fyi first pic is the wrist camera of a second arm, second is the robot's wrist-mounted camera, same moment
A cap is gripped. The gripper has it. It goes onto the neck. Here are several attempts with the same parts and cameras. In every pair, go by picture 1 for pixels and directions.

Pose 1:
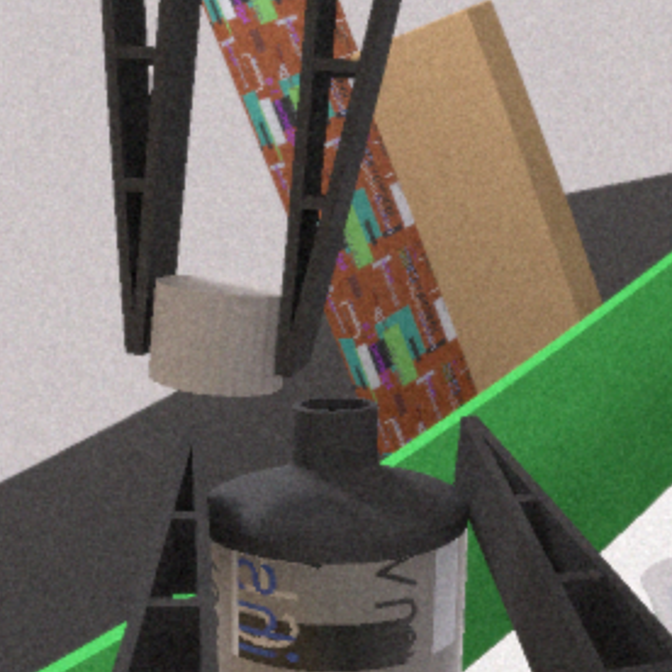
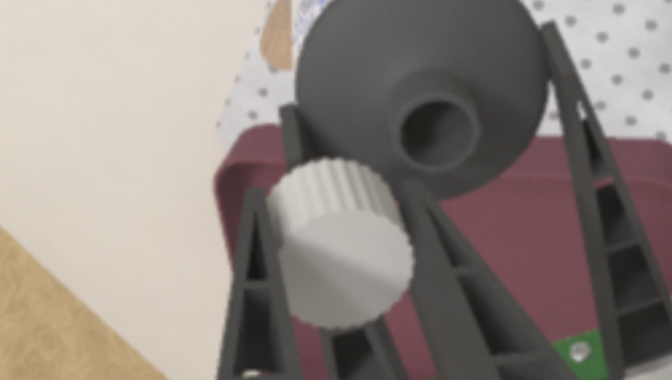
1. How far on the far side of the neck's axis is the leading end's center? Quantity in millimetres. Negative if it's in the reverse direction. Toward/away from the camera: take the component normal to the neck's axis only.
-7

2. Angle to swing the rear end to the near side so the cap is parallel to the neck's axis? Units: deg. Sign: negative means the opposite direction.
-3
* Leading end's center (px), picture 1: [215, 380]
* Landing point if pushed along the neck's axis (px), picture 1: [215, 414]
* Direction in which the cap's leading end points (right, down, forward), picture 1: [-0.09, 1.00, 0.02]

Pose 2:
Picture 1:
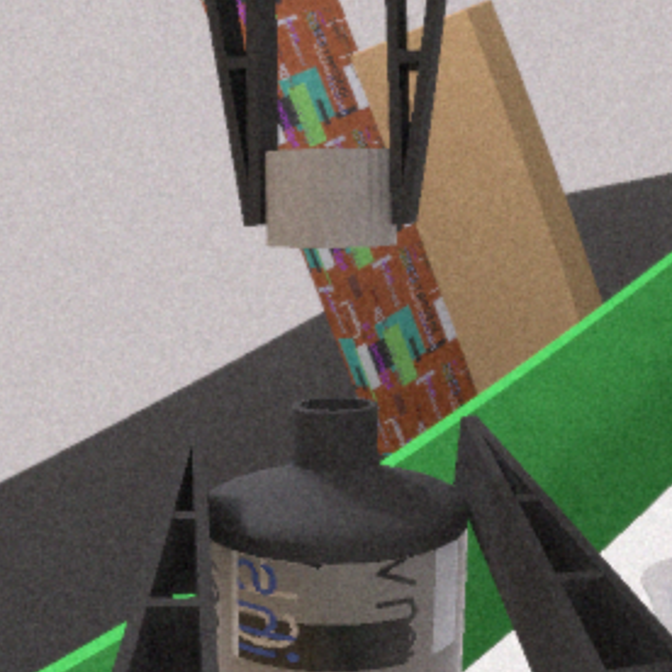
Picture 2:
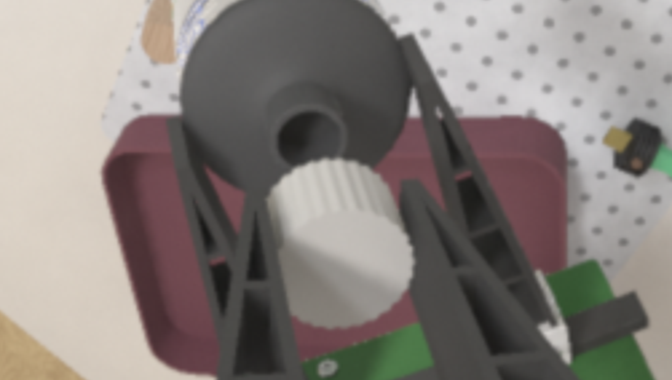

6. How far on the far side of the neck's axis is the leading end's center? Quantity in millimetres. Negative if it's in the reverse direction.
0

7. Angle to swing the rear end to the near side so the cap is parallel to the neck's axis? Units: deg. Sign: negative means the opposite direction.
0
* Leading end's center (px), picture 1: [331, 244]
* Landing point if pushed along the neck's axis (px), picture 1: [332, 404]
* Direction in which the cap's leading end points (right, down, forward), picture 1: [0.01, 1.00, -0.03]
